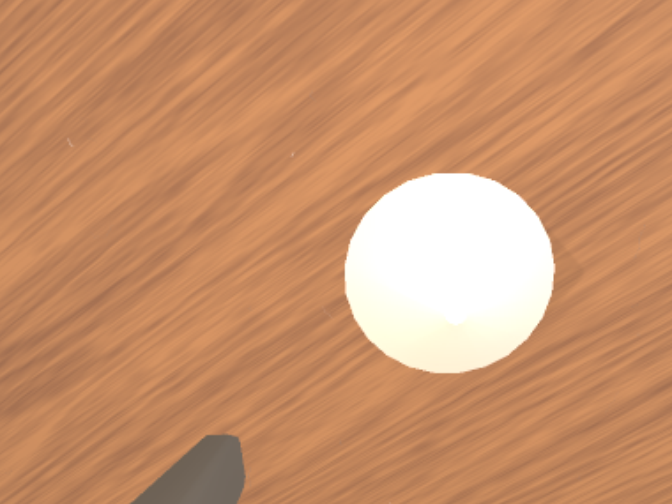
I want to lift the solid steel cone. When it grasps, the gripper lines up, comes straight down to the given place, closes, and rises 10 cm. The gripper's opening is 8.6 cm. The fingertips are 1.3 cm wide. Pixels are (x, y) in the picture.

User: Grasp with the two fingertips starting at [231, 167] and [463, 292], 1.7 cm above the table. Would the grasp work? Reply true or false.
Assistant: false
